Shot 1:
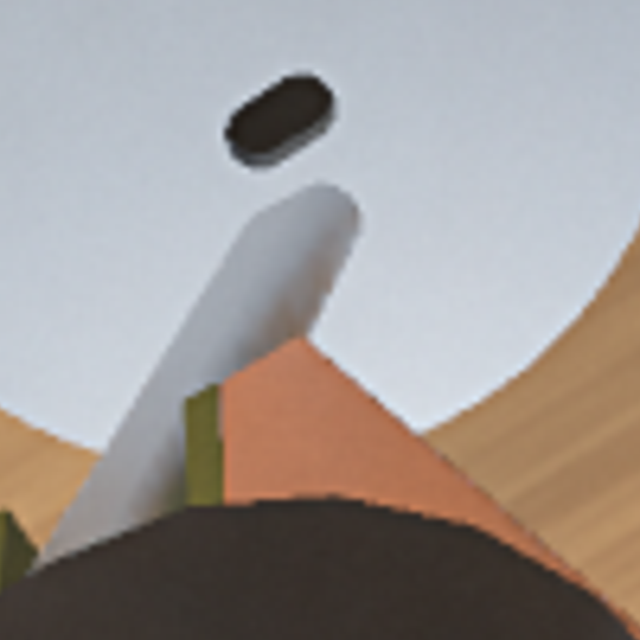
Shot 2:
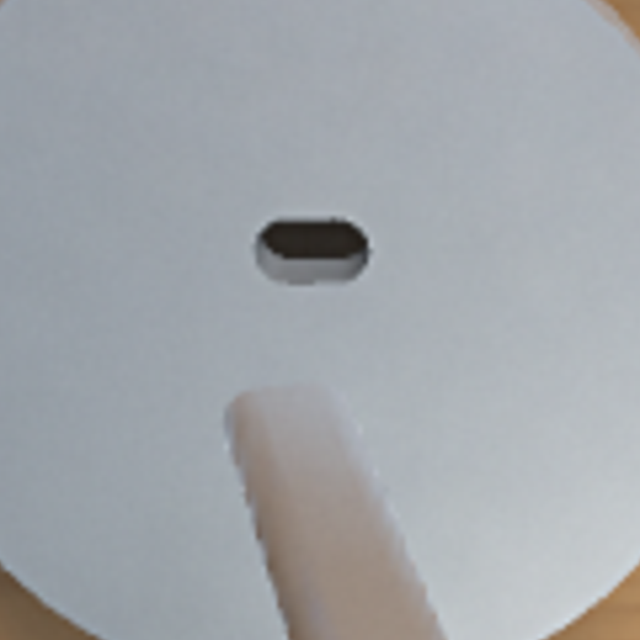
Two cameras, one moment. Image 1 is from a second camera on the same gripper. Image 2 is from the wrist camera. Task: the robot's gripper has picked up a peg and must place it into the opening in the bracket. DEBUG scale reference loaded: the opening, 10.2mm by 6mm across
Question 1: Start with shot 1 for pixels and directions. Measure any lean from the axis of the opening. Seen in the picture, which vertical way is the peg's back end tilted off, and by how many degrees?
Down, 5°
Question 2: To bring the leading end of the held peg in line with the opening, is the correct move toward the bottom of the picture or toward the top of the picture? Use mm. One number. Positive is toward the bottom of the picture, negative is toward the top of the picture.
-1
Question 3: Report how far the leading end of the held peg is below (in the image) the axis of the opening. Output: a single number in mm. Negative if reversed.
1
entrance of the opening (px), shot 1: (280, 121)
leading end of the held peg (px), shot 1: (299, 233)
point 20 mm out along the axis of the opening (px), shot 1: (287, 174)
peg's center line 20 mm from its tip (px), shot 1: (245, 331)
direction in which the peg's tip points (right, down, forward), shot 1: [0.24, -0.24, 0.94]
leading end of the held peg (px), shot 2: (287, 419)
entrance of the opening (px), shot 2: (311, 251)
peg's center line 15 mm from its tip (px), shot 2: (322, 517)
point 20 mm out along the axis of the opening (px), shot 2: (299, 341)
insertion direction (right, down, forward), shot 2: [-0.01, -0.57, 0.82]
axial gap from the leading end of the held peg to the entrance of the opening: 36 mm
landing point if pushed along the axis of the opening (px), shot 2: (311, 243)
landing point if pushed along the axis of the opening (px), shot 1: (285, 128)
